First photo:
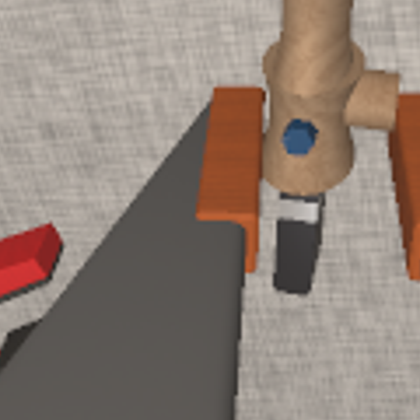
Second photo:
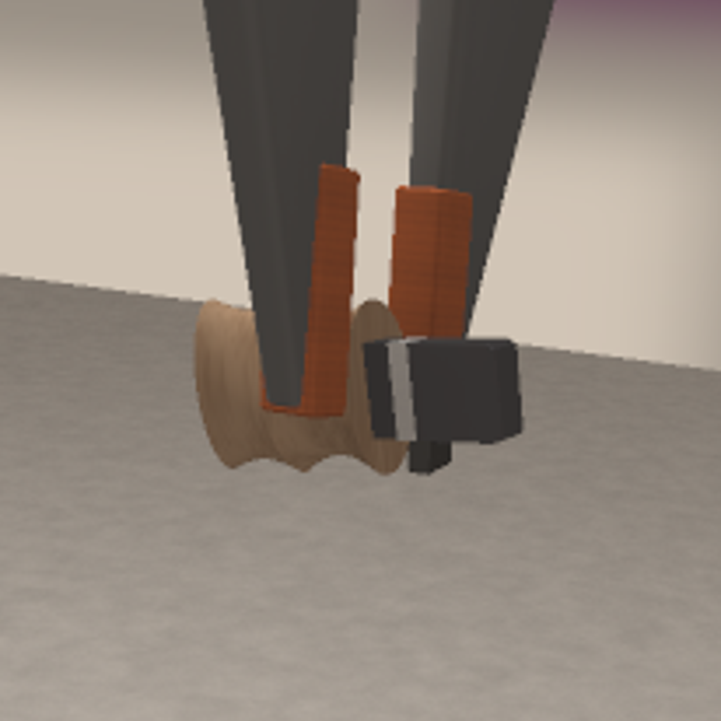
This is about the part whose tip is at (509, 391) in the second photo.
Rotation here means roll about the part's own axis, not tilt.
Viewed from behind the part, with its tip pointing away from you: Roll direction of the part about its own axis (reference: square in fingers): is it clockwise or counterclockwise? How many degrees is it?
9 degrees clockwise
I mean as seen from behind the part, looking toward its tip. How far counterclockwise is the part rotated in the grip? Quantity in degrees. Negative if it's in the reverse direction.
-9
